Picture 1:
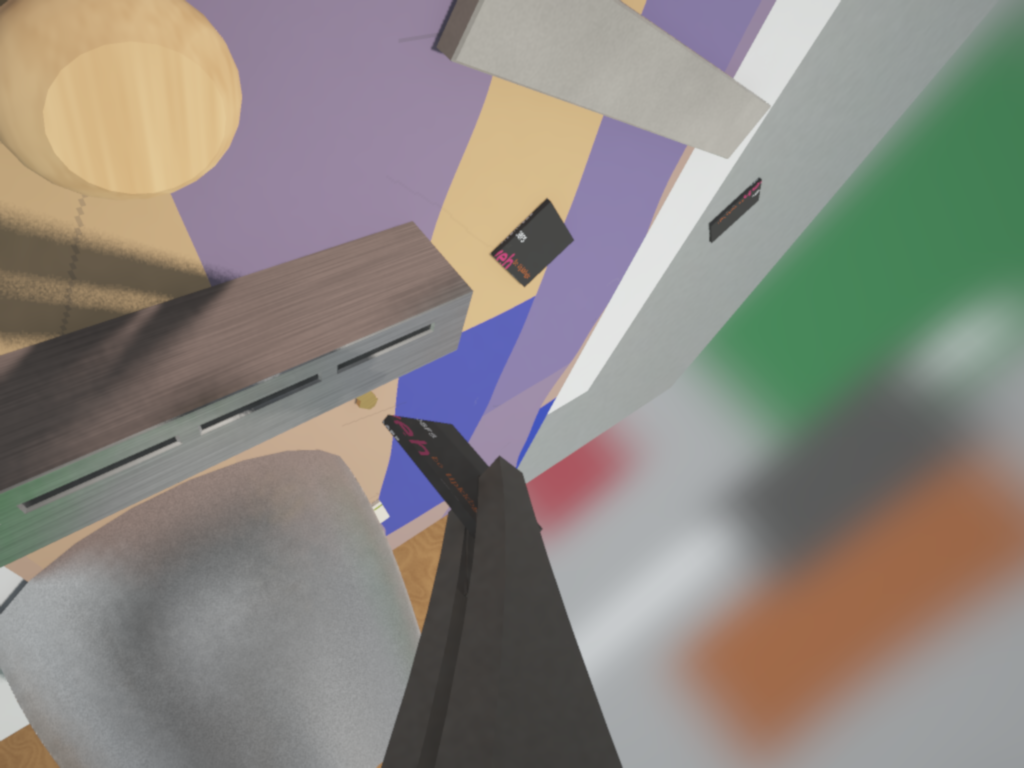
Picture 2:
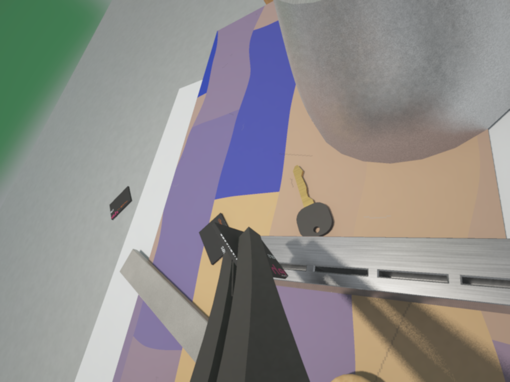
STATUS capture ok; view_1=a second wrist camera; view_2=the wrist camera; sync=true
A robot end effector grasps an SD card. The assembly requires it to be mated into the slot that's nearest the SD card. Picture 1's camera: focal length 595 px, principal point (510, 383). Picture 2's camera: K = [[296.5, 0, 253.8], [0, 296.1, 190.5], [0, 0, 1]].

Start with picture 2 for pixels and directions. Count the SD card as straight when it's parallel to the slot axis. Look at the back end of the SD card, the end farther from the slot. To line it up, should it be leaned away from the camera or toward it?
Away
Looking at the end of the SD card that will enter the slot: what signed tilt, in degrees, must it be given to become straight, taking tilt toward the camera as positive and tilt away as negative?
1.8°
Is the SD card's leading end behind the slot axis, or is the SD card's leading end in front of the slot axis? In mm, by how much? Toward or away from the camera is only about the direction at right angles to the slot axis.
4.4 mm in front
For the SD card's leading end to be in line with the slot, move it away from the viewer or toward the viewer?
away
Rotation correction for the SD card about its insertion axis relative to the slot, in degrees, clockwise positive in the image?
-44.0
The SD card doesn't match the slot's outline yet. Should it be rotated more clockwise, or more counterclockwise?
It should be rotated more counterclockwise.
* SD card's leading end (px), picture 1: (419, 422)
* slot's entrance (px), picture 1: (387, 347)
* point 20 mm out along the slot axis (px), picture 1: (438, 413)
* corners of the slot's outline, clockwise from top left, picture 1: (339, 365), (433, 324), (431, 330), (339, 372)
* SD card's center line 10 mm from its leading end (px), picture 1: (447, 456)
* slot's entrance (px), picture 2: (283, 266)
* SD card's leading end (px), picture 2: (271, 256)
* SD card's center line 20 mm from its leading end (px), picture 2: (245, 250)
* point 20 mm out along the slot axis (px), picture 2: (262, 256)
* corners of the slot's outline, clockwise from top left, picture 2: (264, 262), (305, 265), (305, 270), (263, 266)
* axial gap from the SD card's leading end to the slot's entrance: 19.8 mm
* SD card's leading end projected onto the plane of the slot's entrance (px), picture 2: (292, 266)
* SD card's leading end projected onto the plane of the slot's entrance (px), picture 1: (369, 355)
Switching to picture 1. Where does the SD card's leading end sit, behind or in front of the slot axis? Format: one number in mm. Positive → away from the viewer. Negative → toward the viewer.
-1.7
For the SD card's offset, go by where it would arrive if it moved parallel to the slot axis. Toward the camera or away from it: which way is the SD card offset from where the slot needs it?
Toward
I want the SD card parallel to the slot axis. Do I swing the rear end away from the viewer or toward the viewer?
away
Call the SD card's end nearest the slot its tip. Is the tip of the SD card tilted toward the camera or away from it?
away
